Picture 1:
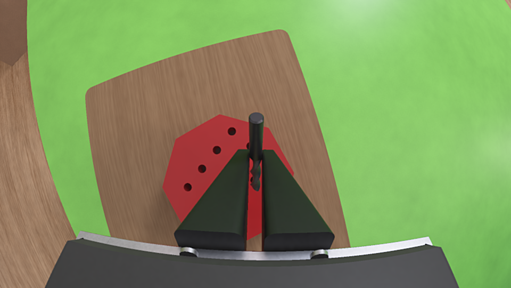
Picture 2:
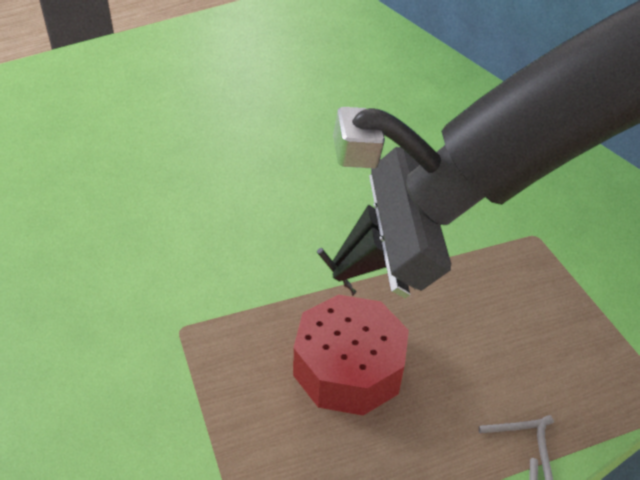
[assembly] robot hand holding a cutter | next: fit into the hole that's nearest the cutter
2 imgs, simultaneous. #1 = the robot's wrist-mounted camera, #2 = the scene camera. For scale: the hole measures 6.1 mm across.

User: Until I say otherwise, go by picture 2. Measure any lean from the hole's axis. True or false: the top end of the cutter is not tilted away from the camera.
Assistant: True

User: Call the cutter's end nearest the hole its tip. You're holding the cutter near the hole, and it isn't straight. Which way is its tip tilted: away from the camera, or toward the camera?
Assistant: away

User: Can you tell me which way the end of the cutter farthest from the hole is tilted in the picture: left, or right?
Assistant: Left

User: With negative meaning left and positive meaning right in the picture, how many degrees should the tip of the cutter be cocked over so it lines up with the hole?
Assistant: -30°

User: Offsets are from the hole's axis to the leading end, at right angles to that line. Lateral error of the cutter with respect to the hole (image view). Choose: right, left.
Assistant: Right

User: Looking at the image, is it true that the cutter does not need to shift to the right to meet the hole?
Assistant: Yes

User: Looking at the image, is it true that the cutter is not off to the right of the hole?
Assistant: No
